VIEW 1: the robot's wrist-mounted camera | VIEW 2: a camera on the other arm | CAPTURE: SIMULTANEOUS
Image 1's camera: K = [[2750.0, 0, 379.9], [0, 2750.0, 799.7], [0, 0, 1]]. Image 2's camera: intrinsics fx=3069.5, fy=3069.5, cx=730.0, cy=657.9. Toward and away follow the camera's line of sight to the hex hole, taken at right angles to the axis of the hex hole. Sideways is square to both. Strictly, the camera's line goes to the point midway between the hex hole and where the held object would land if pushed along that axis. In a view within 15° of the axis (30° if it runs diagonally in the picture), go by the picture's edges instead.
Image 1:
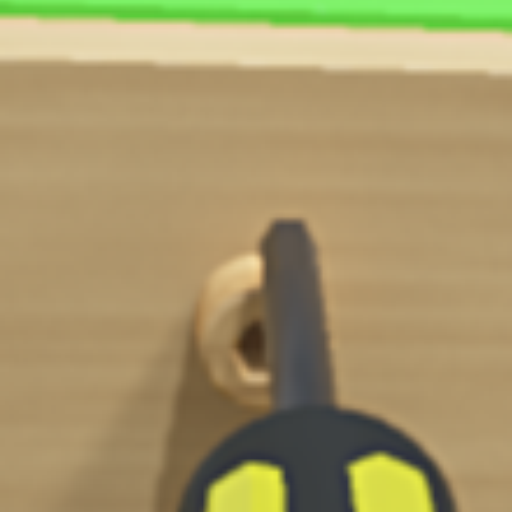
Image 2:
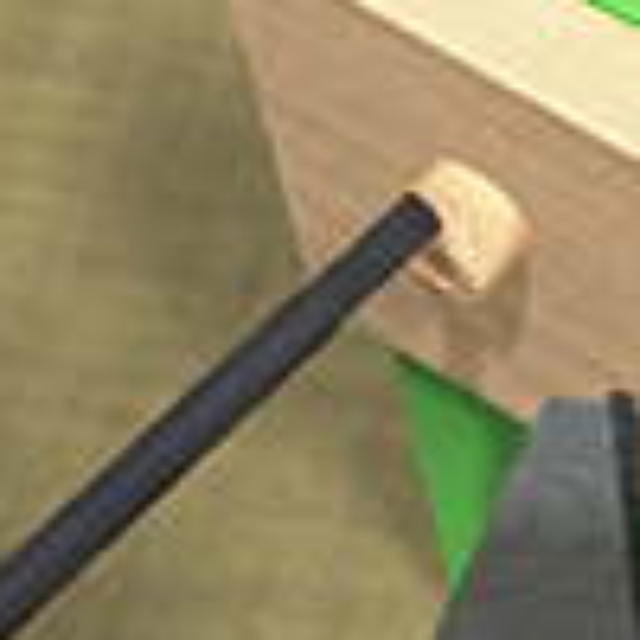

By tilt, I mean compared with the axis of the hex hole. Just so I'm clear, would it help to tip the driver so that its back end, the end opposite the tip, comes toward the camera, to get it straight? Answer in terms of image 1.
No
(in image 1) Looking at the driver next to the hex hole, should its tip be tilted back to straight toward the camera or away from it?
Its tip should be tilted back toward the camera.
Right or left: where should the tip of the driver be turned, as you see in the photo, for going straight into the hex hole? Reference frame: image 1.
left
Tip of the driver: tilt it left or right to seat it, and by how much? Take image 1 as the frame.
Left by 3.4°
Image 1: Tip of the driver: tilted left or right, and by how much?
Right by 3.4°
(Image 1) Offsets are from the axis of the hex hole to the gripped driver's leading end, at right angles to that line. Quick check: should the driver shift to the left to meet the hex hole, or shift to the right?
It should shift to the left.
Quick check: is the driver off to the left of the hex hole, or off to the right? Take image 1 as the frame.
It's off to the right.
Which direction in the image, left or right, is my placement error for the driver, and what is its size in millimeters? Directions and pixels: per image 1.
Right, 3 mm
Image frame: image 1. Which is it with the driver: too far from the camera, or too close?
Too close to the camera, 7 mm.
